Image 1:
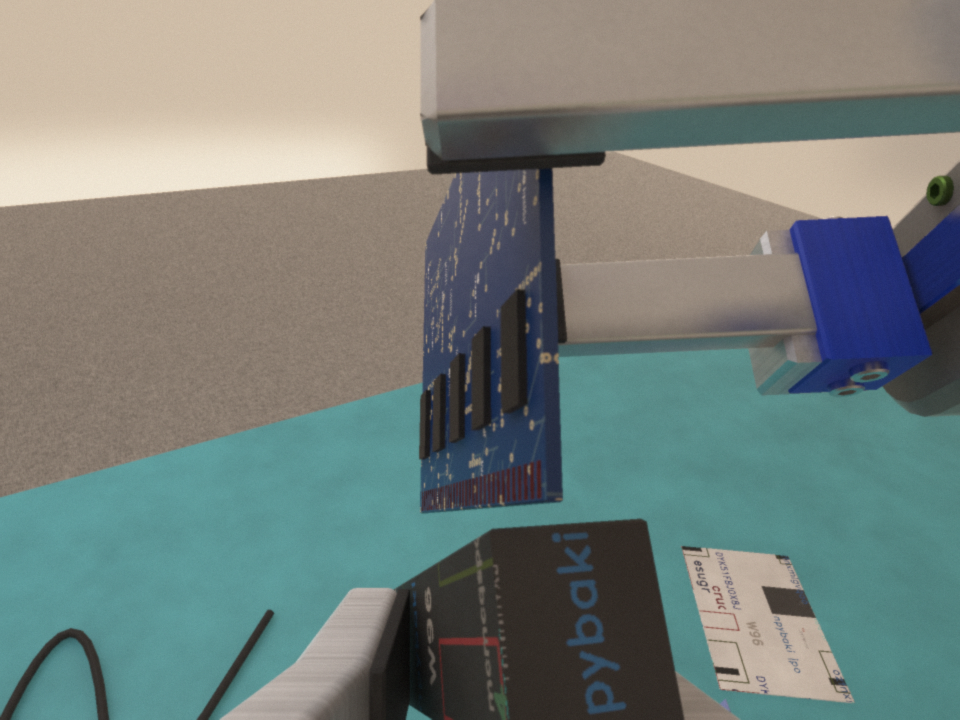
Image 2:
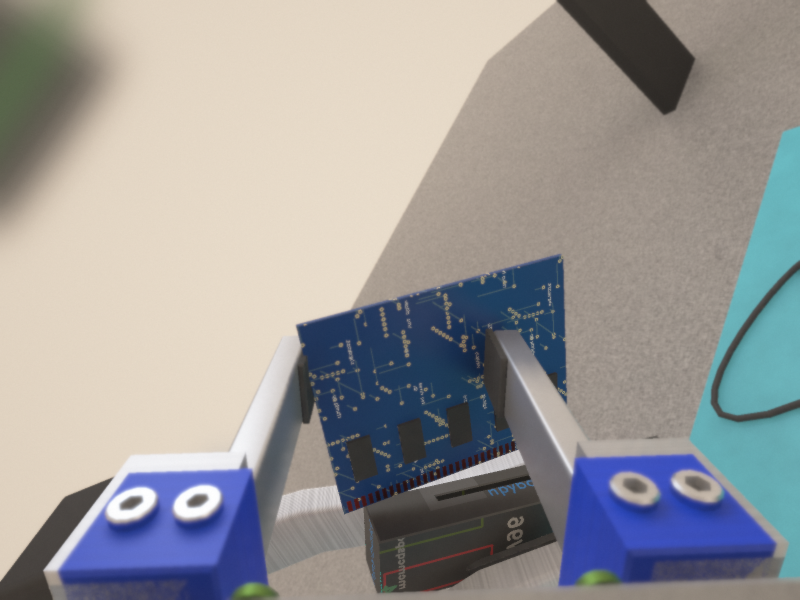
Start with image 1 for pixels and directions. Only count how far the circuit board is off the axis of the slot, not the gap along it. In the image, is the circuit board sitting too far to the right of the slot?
Yes

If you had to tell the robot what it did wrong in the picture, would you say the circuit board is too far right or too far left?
I'd say it's too far right.

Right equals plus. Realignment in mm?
-4.3 mm

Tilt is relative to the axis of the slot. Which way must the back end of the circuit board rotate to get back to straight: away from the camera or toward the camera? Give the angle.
Away from the camera, 8°

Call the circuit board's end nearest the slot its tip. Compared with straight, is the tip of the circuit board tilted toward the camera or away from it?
The tip is tilted 8° away from the camera.

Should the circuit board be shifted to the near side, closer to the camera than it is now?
No

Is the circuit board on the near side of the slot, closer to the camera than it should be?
Yes

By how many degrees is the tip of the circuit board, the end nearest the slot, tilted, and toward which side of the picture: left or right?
5° to the left

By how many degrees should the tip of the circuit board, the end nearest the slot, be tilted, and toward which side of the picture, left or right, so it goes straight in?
5° to the right

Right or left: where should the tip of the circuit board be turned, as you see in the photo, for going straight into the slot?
right
